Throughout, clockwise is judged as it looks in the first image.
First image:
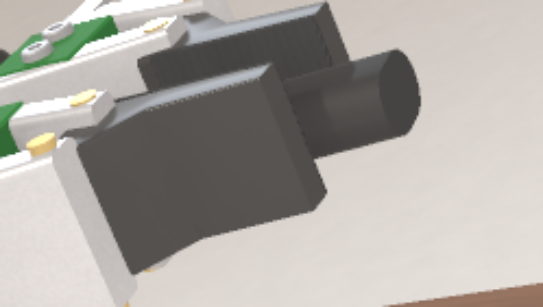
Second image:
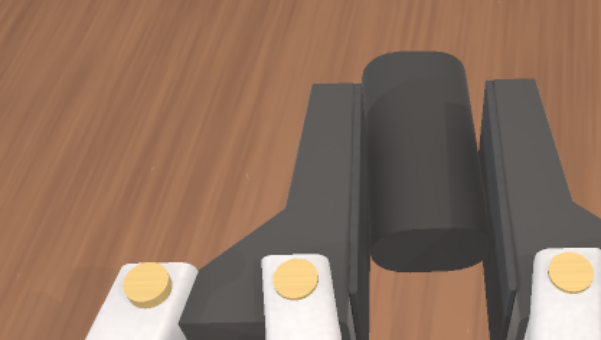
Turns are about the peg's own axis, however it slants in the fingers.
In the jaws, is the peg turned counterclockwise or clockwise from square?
Counterclockwise
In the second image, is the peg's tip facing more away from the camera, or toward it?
Away
